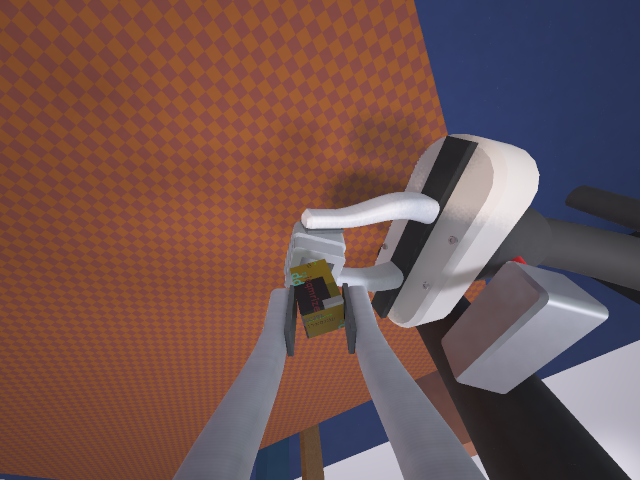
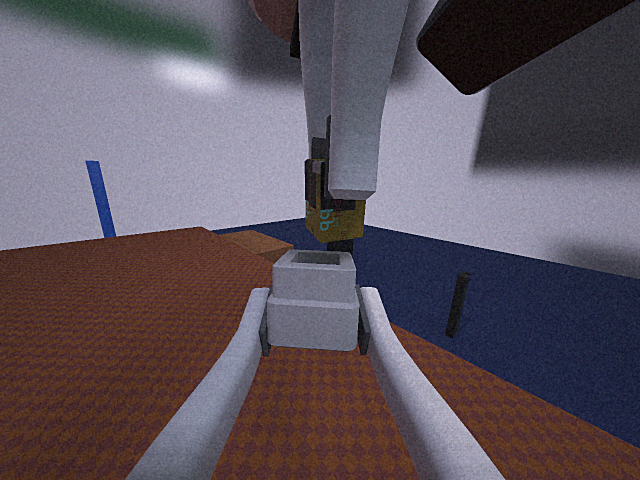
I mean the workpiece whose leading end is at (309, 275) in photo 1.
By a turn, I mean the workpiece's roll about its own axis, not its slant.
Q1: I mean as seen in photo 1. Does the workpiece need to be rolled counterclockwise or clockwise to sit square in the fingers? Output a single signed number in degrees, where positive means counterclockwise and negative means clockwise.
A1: -6
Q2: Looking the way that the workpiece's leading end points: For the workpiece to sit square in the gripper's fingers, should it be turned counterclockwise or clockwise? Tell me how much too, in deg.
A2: 6° clockwise
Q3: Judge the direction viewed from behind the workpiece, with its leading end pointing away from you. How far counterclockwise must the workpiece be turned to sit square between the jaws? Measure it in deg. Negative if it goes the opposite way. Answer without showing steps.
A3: -6
